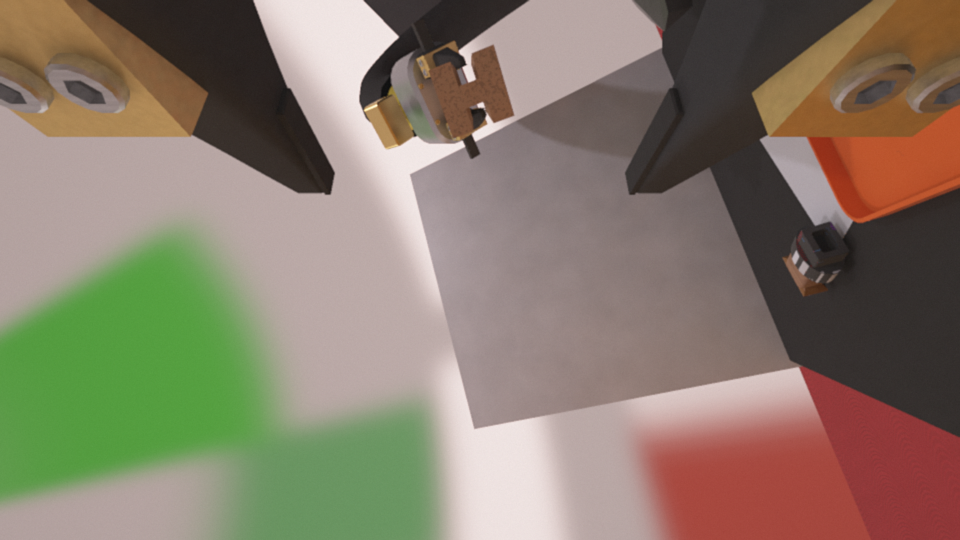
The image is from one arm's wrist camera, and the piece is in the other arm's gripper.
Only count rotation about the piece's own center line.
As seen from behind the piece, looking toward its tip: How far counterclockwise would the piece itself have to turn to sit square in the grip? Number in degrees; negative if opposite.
-4
